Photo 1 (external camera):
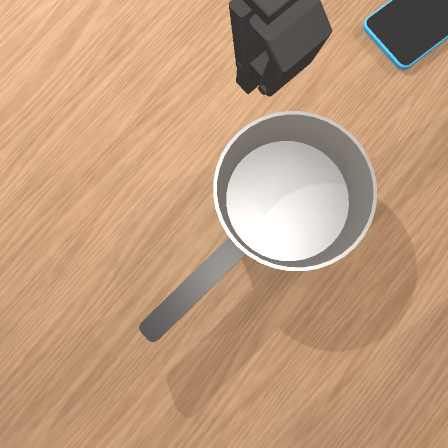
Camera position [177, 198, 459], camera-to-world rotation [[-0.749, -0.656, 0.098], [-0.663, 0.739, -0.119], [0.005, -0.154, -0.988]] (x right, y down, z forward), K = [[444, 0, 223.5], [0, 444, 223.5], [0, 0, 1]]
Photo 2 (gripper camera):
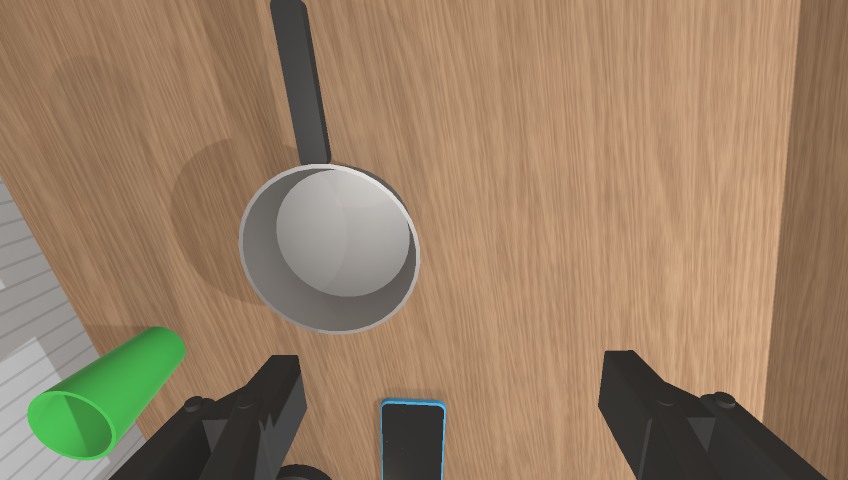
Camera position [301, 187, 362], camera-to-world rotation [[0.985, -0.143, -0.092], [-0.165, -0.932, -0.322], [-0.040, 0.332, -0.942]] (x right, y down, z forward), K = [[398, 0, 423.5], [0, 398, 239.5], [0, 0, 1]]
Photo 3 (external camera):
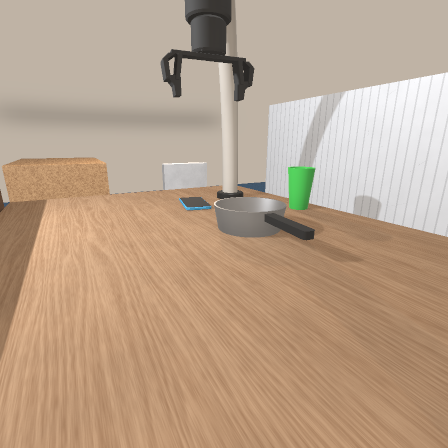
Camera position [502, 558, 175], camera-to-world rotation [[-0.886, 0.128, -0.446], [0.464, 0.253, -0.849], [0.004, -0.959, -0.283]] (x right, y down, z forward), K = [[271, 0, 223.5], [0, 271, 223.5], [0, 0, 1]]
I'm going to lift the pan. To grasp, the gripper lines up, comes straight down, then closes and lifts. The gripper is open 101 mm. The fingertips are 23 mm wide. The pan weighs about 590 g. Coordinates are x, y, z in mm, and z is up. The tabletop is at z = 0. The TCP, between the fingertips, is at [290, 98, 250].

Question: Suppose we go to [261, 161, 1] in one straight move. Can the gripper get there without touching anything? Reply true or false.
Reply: false
